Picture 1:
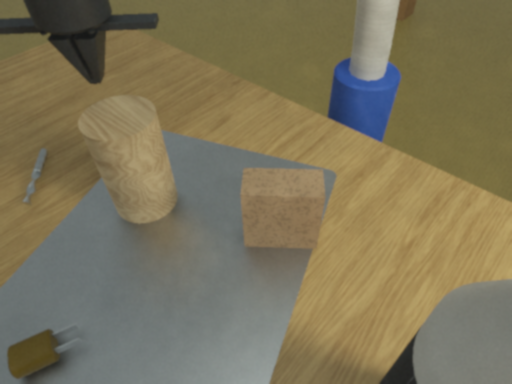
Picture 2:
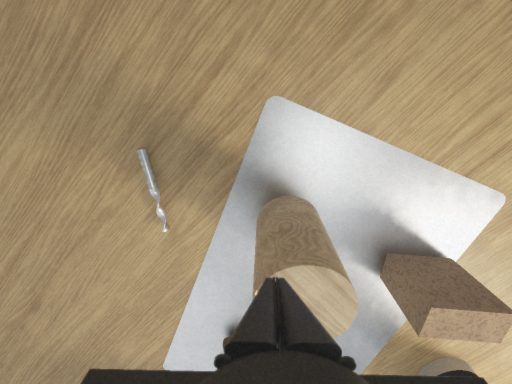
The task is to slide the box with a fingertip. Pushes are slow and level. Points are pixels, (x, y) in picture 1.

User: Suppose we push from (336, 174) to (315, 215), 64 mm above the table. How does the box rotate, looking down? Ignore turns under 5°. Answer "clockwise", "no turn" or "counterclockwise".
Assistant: clockwise
